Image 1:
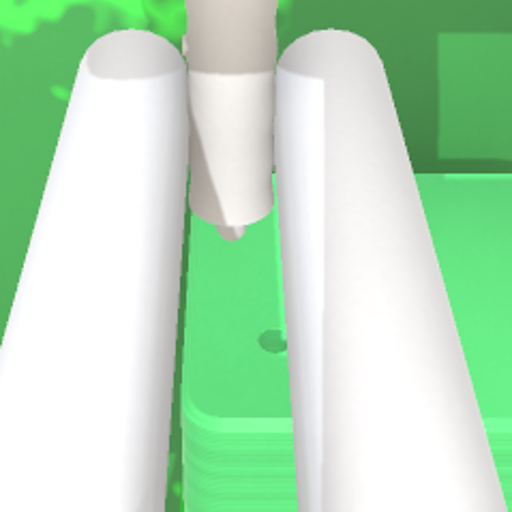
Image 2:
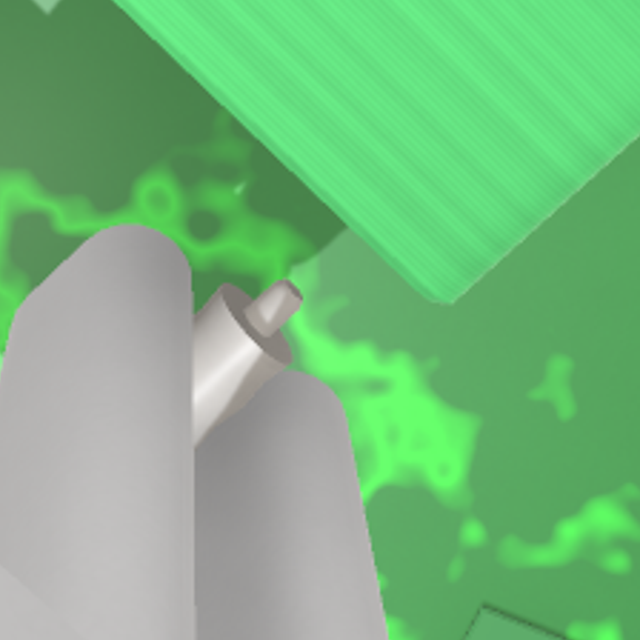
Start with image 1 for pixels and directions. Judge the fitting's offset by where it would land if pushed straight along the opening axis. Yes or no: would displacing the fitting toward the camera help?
Yes
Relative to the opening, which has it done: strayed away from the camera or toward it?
away
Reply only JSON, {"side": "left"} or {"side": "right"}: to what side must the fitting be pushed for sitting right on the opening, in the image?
{"side": "right"}
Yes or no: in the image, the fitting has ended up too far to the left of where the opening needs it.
Yes
